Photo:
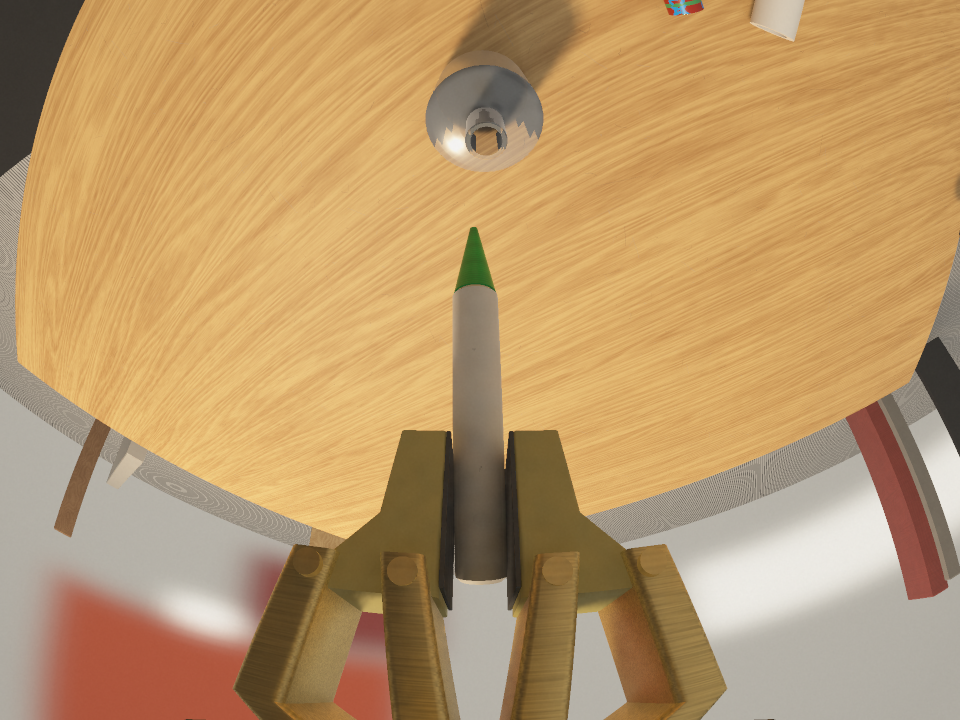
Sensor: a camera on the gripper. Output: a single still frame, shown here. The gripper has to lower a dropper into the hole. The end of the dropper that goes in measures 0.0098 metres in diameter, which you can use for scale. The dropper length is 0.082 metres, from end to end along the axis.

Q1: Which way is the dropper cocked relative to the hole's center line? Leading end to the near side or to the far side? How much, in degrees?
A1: Near side, 21 degrees
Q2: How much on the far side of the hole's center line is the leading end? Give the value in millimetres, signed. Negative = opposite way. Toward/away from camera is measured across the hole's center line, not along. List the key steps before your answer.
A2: Leading end at (473, 229), hole at (486, 141)
Gap along the axis ≈ 42.1 mm
Pushed straight in, it lands at (473, 167)
Its miss has a component of 25.3 px to the far side
Scale that way ≈ 2.68 px/mm
Offset = 25.3 / 2.68 = 9.4 mm
Answer: 9.4
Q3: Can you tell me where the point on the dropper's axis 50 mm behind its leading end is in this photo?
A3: (477, 425)
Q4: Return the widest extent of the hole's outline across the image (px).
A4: 32 px
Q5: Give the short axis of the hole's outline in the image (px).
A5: 29 px
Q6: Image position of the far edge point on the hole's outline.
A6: (486, 155)
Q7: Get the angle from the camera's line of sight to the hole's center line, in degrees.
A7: 19 degrees
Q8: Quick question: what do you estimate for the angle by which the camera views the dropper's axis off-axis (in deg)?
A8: 52 degrees
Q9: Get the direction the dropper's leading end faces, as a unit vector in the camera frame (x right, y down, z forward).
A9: [-0.02, -0.94, 0.33]
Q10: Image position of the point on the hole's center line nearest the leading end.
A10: (490, 196)
